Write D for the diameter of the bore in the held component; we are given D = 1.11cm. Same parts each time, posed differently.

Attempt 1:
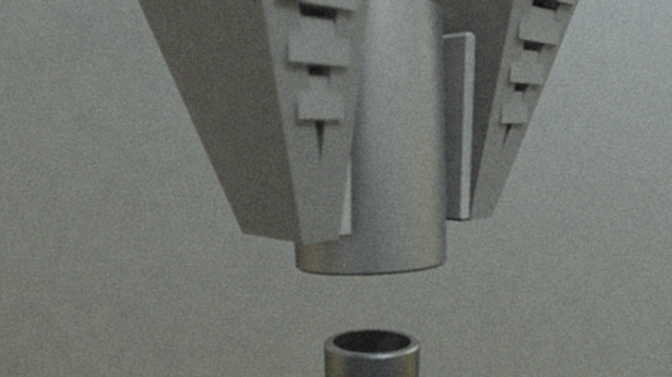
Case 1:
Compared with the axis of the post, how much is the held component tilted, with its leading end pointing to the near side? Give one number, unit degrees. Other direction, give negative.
3
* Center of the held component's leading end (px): x=371, y=264
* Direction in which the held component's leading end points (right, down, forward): [0.04, 0.98, 0.20]
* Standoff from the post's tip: 8.5 mm

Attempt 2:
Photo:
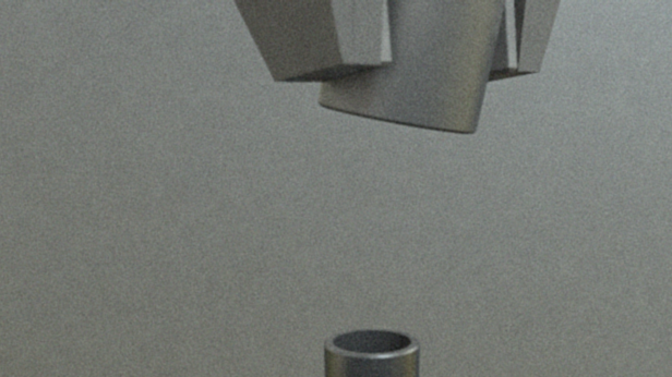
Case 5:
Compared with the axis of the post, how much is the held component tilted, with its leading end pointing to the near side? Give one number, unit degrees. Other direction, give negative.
-5
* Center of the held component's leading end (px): x=396, y=119
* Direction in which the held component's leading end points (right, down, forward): [-0.17, 0.93, 0.33]
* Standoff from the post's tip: 23.2 mm

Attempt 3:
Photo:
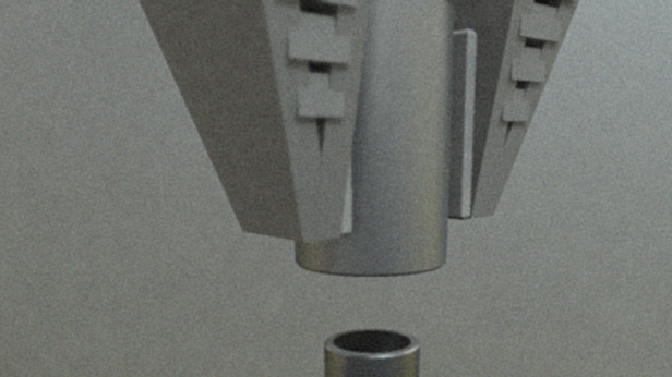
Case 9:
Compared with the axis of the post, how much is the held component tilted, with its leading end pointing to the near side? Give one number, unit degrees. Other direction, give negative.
0
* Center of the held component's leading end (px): x=370, y=262
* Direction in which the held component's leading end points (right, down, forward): [0.00, 0.97, 0.26]
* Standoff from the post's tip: 8.7 mm

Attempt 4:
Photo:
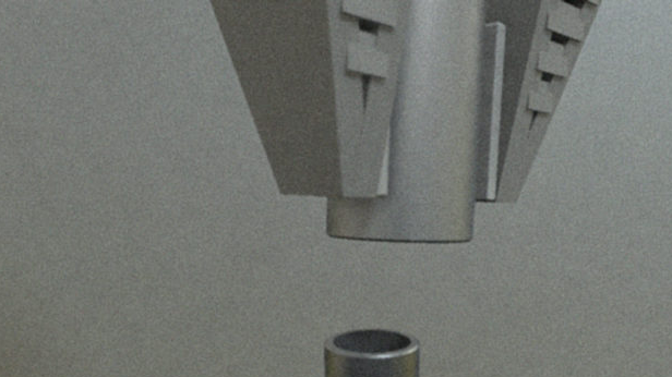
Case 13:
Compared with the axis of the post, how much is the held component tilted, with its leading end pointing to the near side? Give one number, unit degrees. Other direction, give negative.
5
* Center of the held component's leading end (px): x=399, y=238
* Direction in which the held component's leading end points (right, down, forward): [-0.03, 0.99, 0.16]
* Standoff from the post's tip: 10.8 mm

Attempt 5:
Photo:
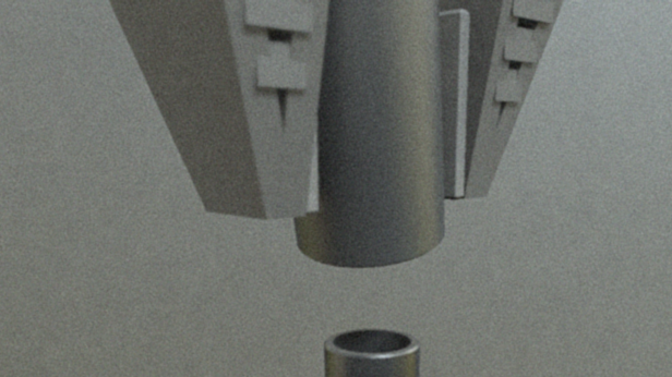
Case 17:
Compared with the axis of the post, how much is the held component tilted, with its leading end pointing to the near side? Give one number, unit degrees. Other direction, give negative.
-14
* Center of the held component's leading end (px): x=370, y=237
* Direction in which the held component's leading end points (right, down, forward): [0.08, 0.87, 0.48]
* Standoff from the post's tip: 11.1 mm

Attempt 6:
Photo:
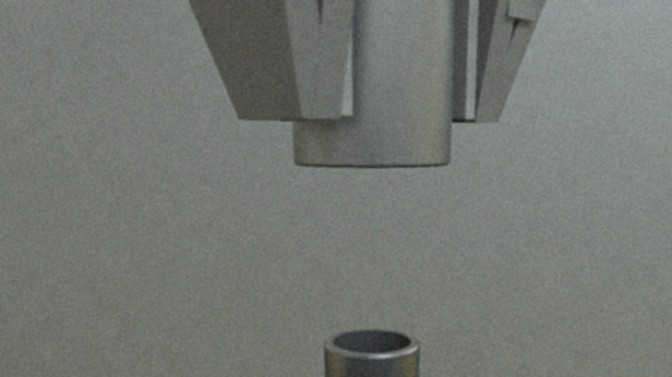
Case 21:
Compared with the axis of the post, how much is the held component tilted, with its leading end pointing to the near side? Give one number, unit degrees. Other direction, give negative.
0
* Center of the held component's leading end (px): x=372, y=164
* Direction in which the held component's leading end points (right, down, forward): [0.00, 0.97, 0.25]
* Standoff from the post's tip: 18.8 mm

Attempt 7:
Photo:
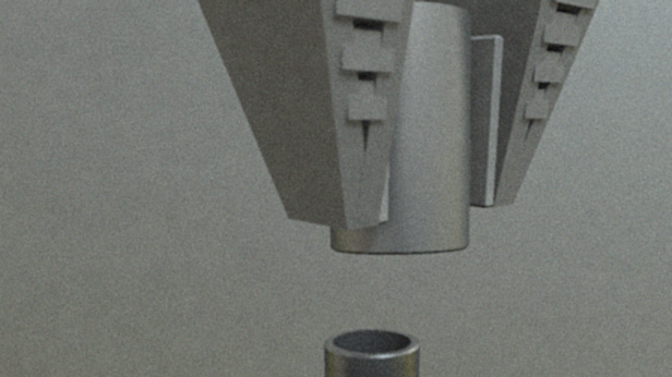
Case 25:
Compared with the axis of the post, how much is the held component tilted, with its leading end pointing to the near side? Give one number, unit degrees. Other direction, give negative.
4
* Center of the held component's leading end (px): x=399, y=248
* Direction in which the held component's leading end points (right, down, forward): [0.02, 0.98, 0.19]
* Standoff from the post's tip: 9.1 mm

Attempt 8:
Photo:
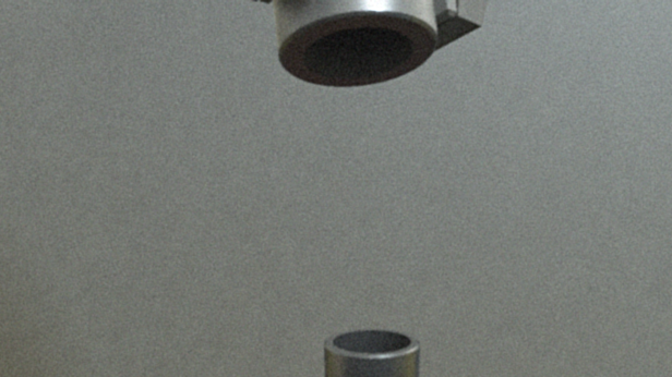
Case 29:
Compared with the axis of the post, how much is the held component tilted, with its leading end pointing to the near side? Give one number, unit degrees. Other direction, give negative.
19
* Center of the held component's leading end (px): x=358, y=55
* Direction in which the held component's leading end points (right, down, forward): [0.11, 0.99, -0.07]
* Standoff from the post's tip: 29.4 mm
